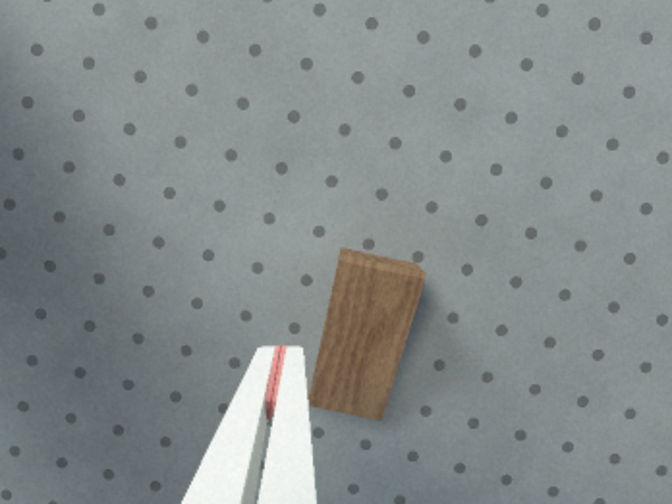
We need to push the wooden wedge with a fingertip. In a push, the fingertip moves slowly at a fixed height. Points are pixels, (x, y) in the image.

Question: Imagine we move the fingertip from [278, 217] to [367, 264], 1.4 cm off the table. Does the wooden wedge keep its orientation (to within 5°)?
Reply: No.
